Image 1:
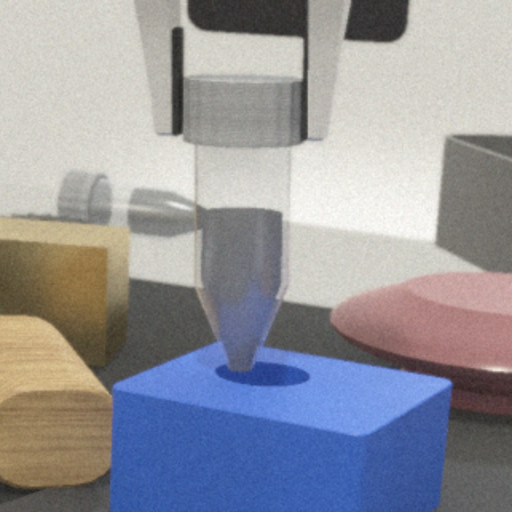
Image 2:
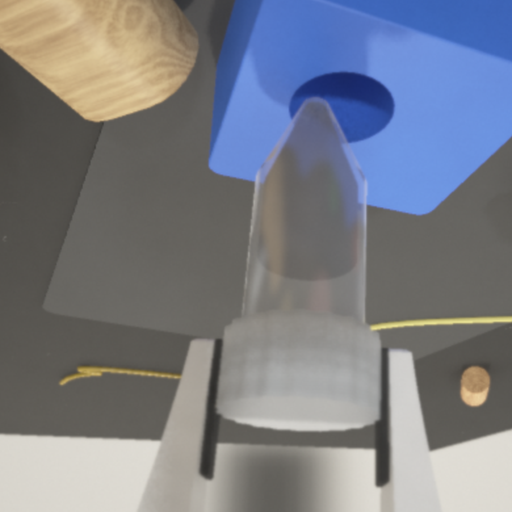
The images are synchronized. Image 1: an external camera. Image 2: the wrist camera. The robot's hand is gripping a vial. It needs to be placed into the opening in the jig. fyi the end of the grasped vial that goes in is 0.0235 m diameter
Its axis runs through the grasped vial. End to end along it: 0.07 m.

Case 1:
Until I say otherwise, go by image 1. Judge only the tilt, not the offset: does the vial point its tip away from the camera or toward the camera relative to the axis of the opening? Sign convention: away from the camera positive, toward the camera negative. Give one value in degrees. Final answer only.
-1
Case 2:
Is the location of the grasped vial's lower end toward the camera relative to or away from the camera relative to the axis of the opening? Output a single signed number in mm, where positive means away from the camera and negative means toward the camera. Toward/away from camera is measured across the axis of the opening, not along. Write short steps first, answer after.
Image 1: tip at x=240, y=369, opening at x=262, y=373
Image 2: tip at x=315, y=106, opening at x=341, y=110
Let g be the gap along the axis, d the offset away from image 1's camera, and s the offset to the right in image 1
s ≈ -5.8 mm
In image 1 it looks 0.8 mm out along the axis: 0.97 g + 0.25 d = 0.8
In image 2 it looks -1.1 mm out along the axis: 0.77 g - 0.64 d - 0.02 s = -1.1
Solving: g = 0.3 mm, d = 2.2 mm
Answer: 2.2
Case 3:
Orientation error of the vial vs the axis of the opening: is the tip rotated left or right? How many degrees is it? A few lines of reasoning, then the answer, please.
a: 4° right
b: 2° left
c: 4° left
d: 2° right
Tip at x=240, y=369
50 mm back along its center line: x=242, y=165
If it were straight, that would be at x=251, y=166
The difference has a component of 8.6 px left
At about 4.13 px/mm, that's 8.6 / 4.13 = 2.1 mm
Its tail end leans asin(2.1 / 50) = 2° that way, so its tip points right
Answer: d
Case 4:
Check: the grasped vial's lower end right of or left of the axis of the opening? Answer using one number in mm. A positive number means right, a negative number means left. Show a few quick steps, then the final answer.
Tip at x=240, y=369, opening at x=262, y=373
Gap along the axis ≈ 0.3 mm
Pushed straight in, it lands at x=240, y=370
Its miss has a component of 22.8 px left
Scale that way ≈ 3.95 px/mm
Offset = 22.8 / 3.95 = 5.8 mm
Answer: -5.8
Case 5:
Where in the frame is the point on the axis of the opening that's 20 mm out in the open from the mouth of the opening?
x=267, y=294
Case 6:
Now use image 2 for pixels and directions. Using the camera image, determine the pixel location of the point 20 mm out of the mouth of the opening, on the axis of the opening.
x=343, y=185
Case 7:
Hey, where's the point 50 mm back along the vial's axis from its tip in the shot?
x=304, y=311
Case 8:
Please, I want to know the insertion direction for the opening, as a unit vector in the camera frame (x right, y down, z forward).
[-0.01, -0.93, 0.37]
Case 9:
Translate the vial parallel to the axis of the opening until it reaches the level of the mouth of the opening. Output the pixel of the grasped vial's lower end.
x=315, y=105
